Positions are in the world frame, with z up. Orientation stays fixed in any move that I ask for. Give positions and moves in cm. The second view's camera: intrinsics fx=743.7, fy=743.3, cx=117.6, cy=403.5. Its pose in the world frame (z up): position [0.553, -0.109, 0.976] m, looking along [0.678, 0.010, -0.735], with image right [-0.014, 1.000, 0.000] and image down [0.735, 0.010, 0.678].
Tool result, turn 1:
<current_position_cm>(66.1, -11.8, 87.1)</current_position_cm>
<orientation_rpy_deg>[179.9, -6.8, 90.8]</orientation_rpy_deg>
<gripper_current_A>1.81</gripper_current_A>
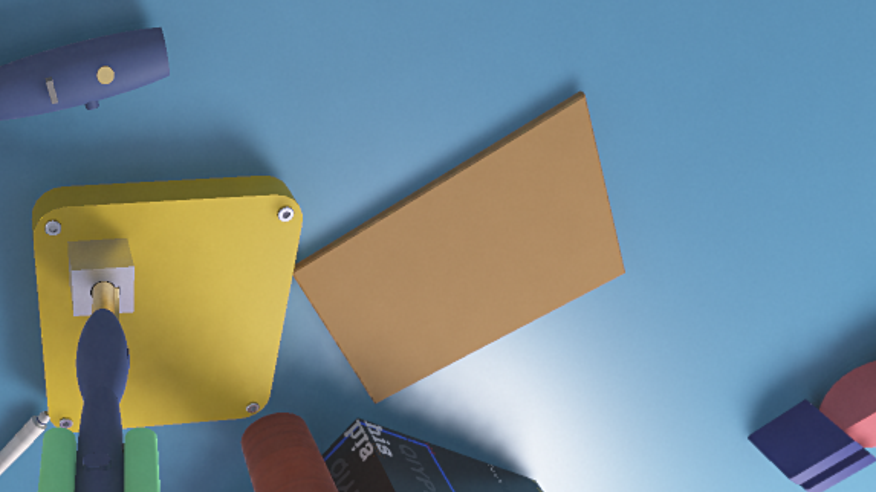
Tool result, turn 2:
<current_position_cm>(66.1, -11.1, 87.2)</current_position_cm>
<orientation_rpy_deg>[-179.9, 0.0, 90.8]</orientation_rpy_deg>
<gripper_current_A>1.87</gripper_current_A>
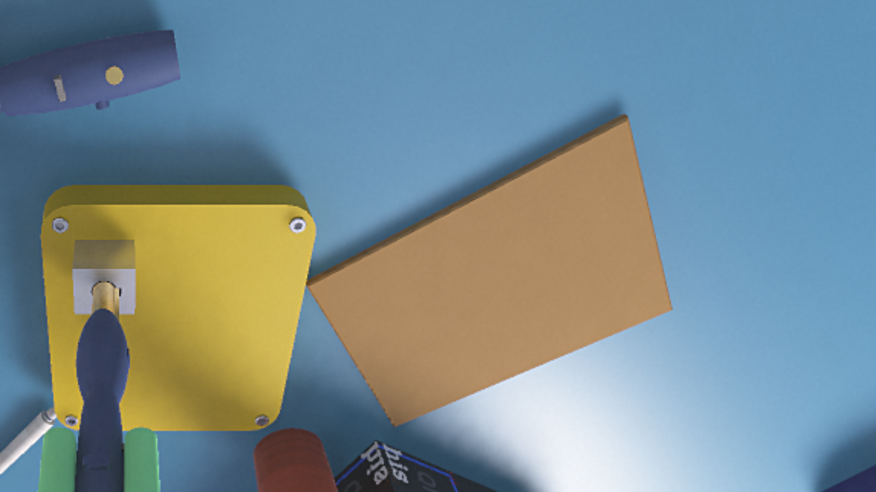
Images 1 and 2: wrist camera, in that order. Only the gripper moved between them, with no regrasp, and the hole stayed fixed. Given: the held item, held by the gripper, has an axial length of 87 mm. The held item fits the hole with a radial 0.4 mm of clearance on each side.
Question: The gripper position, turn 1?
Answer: (66.1, -11.8, 87.1)
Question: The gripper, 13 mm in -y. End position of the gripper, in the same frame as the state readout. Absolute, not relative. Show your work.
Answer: Now at (66.1, -11.1, 87.2)
Move by (0.0, -1.3, 0.0)
x: 66.1 + 0.0 = 66.1
y: -11.1 - 1.3 = -12.4
z: 87.2 + 0.0 = 87.2
Answer: (66.1, -12.4, 87.2)
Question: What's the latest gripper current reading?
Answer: 1.87 A
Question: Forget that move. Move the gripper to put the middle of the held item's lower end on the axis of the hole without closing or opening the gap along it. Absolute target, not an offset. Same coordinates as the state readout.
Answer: (66.3, -11.1, 87.2)
